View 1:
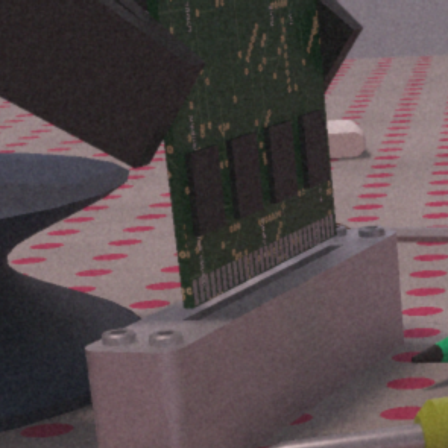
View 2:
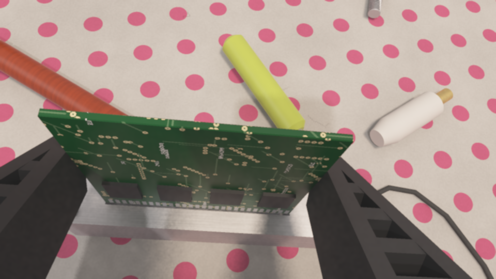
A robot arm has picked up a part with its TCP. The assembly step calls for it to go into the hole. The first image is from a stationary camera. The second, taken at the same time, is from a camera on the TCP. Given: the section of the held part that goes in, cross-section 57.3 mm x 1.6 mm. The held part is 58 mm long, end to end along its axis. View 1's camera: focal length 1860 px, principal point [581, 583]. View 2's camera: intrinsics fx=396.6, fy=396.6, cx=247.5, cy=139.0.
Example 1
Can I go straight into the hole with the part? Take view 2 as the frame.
Yes. It's lined up and straight, so guide it straight in.
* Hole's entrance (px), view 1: [269, 279]
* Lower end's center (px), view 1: [267, 269]
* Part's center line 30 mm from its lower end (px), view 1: [246, 74]
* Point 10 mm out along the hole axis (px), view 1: [263, 216]
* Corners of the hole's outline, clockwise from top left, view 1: [182, 320], [329, 245], [343, 245], [198, 320]
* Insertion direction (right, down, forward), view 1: [0.04, 0.94, 0.35]
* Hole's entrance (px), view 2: [199, 206]
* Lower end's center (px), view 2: [199, 205]
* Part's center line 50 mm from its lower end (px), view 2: [201, 142]
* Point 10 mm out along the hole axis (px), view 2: [199, 197]
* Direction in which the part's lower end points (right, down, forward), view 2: [-0.12, 0.41, 0.91]
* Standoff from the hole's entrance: 2 mm
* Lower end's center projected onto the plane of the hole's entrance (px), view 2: [199, 207]
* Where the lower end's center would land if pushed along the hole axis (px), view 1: [268, 279]

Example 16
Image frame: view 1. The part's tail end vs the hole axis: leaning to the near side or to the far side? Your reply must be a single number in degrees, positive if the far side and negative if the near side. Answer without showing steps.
0
